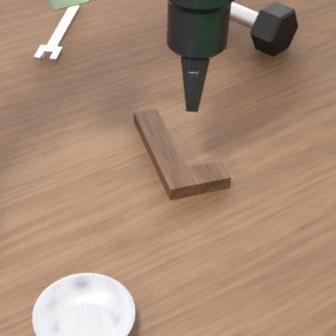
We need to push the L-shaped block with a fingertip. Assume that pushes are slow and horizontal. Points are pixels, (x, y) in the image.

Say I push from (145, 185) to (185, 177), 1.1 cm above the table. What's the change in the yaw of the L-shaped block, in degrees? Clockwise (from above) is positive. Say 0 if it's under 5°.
-19
